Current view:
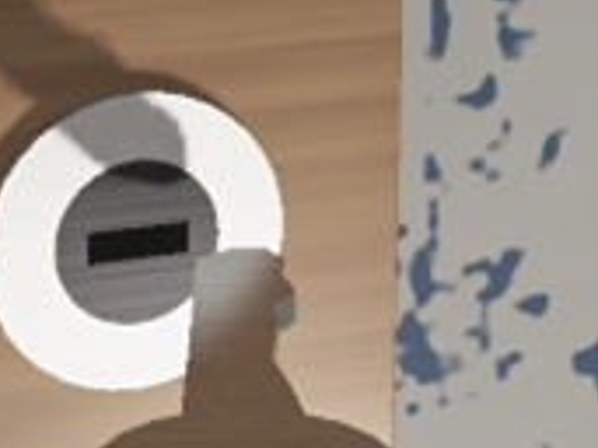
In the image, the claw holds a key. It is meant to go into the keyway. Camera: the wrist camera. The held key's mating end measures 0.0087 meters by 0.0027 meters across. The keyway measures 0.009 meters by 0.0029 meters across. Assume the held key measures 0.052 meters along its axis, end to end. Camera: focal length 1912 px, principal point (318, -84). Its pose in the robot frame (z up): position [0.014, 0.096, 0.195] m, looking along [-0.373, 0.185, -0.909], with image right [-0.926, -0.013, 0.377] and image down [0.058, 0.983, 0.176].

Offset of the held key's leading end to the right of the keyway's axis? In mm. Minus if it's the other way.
+7.1
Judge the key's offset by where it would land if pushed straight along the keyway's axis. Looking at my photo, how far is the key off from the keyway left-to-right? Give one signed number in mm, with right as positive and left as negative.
+7.1 mm
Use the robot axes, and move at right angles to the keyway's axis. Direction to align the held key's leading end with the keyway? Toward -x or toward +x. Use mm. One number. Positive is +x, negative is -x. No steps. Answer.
+7.1
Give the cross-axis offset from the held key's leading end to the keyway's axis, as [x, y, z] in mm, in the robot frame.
[7.1, 0.3, 0.0]
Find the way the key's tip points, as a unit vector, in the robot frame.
[-0.35, 0.02, -0.94]
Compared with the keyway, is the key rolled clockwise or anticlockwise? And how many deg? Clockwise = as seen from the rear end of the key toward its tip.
1° clockwise
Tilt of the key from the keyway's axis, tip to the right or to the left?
Right
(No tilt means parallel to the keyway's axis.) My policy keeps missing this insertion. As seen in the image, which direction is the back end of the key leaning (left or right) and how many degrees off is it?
Left, 20 degrees
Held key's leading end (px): (250, 262)
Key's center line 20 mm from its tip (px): (248, 358)
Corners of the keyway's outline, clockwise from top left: (86, 232), (188, 220), (188, 252), (86, 265)
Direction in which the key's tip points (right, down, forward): [-0.03, -0.17, 0.99]
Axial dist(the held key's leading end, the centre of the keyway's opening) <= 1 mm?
No
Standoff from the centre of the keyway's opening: 8.2 mm
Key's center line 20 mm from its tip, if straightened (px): (344, 355)
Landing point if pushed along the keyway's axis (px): (217, 229)
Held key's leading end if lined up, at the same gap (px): (167, 276)
